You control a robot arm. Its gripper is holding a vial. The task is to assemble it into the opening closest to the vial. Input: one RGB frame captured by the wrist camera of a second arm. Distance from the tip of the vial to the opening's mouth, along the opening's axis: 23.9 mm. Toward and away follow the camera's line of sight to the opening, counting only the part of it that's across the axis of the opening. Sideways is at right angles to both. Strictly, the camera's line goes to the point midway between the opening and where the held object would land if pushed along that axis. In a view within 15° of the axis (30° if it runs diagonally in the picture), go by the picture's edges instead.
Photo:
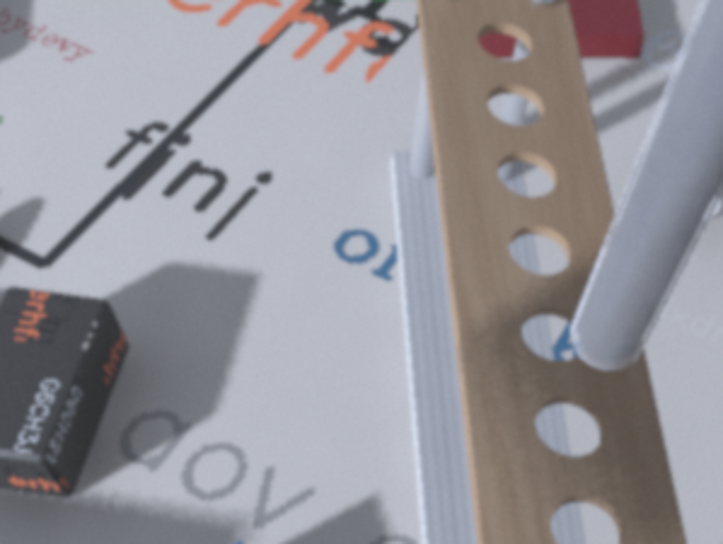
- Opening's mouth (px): [570, 425]
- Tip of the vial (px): [604, 342]
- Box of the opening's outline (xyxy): [536, 396, 603, 455]
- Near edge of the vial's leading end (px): [593, 366]
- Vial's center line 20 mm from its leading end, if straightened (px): [657, 225]
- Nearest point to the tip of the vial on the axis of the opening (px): [617, 322]
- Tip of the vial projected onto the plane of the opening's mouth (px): [558, 443]
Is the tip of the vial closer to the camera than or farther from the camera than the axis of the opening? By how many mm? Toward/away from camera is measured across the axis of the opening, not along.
3.5 mm closer
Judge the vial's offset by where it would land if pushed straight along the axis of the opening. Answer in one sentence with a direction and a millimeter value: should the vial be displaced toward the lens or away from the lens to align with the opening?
It should be displaced 3.5 mm away from the lens.
